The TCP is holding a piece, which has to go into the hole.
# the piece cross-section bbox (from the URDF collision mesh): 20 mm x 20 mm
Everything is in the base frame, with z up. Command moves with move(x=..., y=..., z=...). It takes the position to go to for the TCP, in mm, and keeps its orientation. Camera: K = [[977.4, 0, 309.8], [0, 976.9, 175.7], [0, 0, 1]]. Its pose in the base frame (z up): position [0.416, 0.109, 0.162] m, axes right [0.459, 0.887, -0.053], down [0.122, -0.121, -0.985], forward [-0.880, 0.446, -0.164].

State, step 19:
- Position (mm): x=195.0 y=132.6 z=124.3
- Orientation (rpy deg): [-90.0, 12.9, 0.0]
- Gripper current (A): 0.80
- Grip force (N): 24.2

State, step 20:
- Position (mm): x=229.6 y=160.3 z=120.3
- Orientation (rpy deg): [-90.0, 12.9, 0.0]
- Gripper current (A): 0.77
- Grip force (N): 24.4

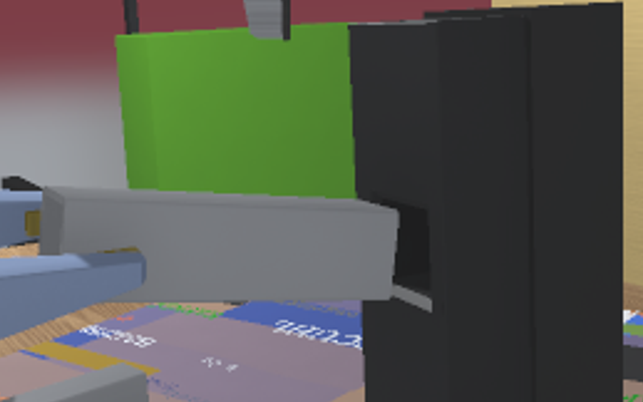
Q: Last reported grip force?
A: 24.4 N
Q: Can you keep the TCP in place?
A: move(x=229.6, y=160.3, z=120.3)
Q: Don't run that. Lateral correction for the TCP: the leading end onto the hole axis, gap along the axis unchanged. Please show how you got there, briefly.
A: Now at x=229.6 y=160.3 z=120.3
Move by x=-1.6 y=0.0 z=-1.7
x: 229.6 - 1.6 = 228.0
y: 160.3 + 0.0 = 160.3
z: 120.3 - 1.7 = 118.6
=> move(x=228.0, y=160.3, z=118.6)
